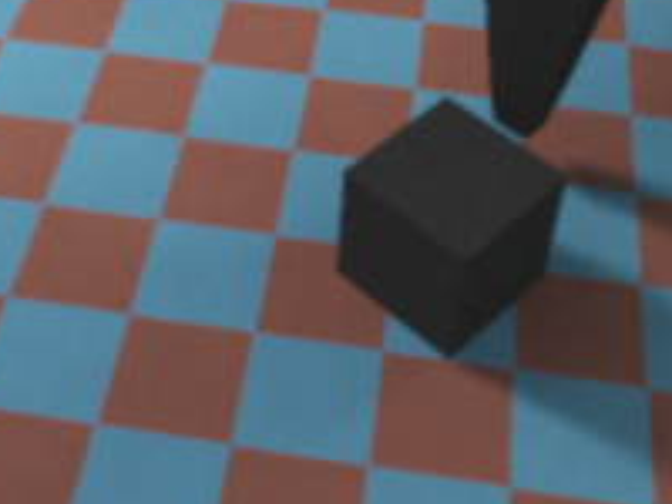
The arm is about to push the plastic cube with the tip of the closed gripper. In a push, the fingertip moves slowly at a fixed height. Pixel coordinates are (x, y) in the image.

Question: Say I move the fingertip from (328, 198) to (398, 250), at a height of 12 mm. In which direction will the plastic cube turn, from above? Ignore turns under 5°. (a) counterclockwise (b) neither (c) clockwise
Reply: a
